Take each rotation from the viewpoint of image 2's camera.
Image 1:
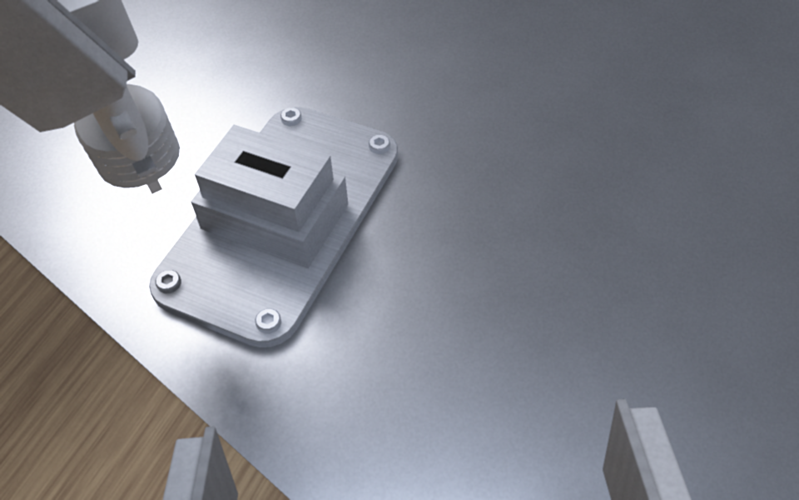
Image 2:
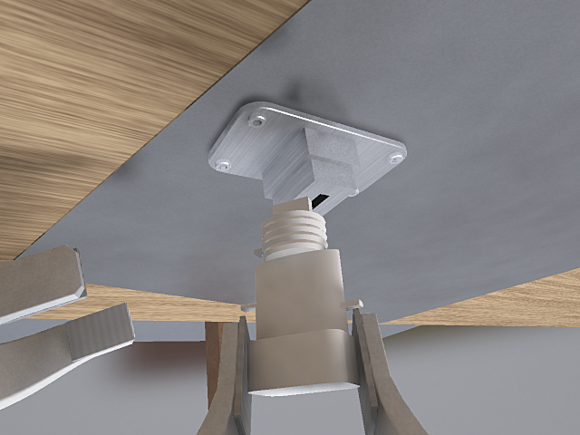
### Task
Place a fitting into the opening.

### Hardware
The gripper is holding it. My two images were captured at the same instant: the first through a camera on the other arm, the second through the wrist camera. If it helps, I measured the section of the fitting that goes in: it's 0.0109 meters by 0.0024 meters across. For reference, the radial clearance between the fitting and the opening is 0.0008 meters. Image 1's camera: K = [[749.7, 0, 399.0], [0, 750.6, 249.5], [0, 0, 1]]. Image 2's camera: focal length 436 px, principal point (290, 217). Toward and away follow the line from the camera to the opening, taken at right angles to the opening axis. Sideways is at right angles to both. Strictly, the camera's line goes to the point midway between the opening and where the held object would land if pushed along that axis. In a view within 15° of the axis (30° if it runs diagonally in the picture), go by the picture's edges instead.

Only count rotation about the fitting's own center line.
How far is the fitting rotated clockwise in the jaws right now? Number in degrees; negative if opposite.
-22
